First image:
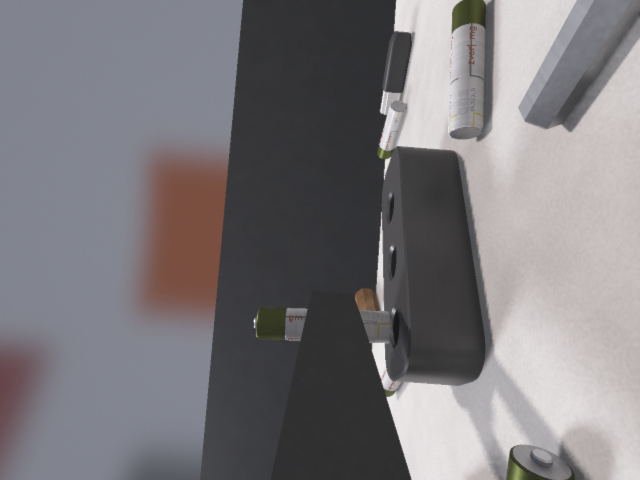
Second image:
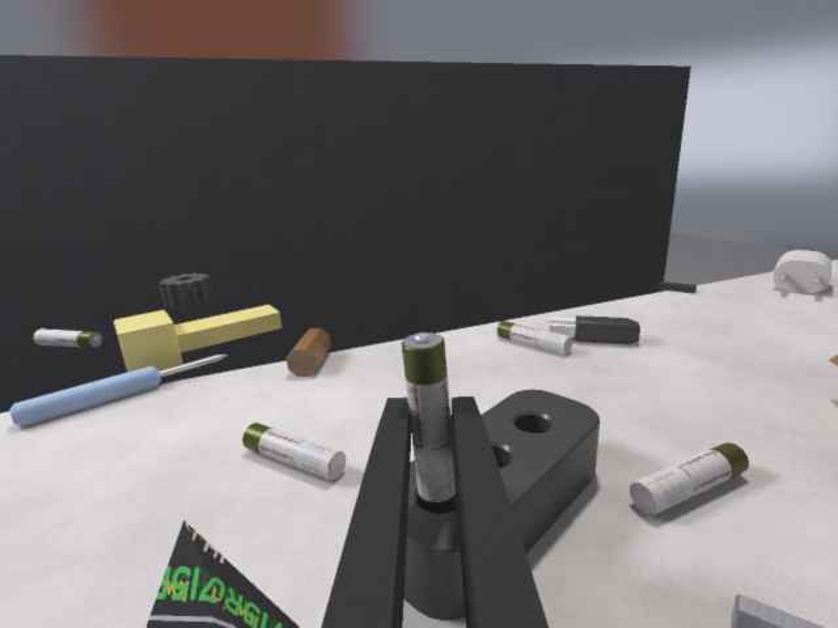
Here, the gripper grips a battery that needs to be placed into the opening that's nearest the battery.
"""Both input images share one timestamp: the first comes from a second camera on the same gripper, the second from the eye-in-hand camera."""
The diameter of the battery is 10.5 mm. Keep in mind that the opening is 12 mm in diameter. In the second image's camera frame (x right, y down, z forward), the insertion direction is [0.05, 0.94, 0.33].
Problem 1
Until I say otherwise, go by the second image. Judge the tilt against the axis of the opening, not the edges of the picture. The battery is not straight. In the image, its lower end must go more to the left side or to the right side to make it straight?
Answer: left
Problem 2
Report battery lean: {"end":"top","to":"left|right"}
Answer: {"end":"top","to":"left"}
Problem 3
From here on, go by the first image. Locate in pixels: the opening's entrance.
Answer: (394, 326)
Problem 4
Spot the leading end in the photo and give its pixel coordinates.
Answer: (389, 327)
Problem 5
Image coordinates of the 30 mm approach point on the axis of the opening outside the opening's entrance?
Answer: (305, 319)
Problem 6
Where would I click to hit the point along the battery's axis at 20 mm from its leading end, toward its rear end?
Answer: (329, 325)
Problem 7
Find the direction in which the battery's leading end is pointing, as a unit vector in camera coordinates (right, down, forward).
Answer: [1.00, 0.03, 0.00]
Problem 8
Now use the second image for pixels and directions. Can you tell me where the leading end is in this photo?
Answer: (437, 489)
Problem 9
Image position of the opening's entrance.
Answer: (439, 495)
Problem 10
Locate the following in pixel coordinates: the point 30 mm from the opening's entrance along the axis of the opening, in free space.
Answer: (435, 397)
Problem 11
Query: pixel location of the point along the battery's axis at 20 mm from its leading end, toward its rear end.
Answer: (431, 426)
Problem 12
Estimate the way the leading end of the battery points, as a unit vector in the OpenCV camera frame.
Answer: [0.09, 0.94, 0.33]
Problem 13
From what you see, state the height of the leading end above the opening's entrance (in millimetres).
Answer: 1.7 mm
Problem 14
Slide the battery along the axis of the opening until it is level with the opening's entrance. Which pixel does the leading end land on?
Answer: (437, 494)
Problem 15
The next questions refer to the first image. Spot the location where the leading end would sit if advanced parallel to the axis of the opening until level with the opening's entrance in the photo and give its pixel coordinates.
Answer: (394, 327)
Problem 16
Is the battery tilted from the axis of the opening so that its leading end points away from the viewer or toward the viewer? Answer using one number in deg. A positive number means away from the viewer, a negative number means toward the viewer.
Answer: -1
